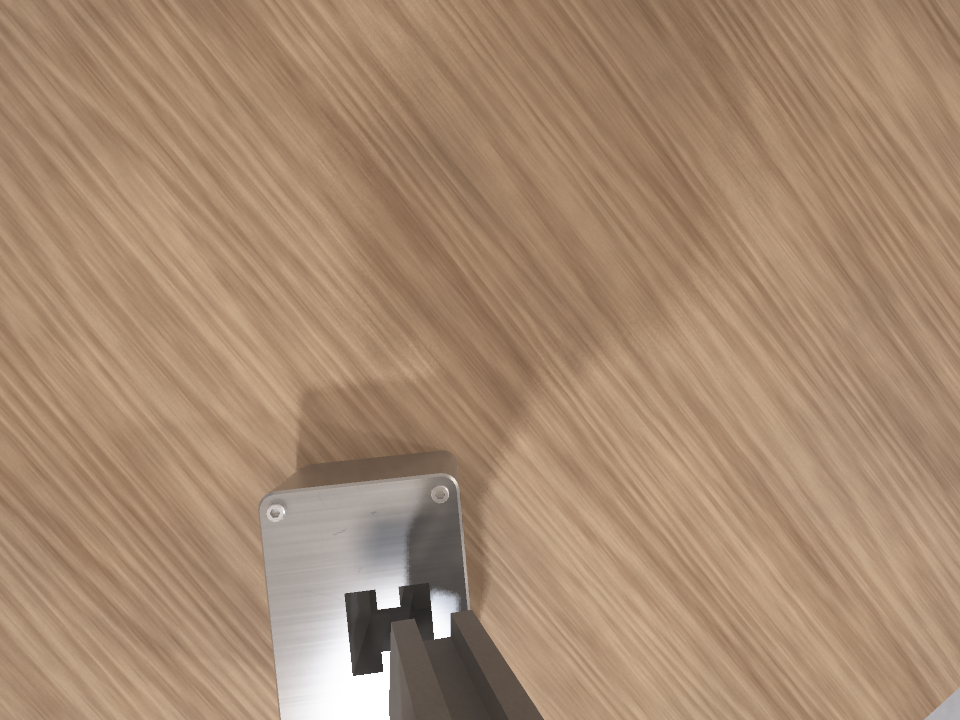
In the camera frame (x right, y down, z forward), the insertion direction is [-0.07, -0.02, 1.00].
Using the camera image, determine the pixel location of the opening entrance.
[390, 629]
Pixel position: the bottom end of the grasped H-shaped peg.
[431, 659]
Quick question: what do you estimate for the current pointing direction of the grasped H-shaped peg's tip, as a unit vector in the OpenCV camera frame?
[-0.32, 0.08, 0.94]
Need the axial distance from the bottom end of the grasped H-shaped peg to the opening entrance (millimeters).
15.0 mm
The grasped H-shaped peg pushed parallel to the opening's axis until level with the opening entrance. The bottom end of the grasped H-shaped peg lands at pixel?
[434, 622]
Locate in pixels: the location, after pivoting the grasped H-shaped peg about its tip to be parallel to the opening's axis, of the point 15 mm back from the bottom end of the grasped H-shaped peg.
[429, 707]
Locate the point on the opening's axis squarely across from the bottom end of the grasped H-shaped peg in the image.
[382, 667]
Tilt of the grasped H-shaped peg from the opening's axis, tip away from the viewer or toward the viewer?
Away
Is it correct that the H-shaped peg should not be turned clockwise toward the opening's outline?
Yes
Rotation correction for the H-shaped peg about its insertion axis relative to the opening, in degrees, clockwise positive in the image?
-7
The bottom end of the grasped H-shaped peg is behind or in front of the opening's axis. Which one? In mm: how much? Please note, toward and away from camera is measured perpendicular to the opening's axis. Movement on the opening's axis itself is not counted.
In front, 3.1 mm
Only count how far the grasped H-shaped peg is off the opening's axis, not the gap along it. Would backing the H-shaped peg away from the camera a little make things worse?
No
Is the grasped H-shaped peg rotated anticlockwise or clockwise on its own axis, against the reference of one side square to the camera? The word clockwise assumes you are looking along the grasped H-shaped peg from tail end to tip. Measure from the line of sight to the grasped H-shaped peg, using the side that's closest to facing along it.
Clockwise
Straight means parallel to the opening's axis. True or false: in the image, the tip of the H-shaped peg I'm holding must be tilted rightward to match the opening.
True
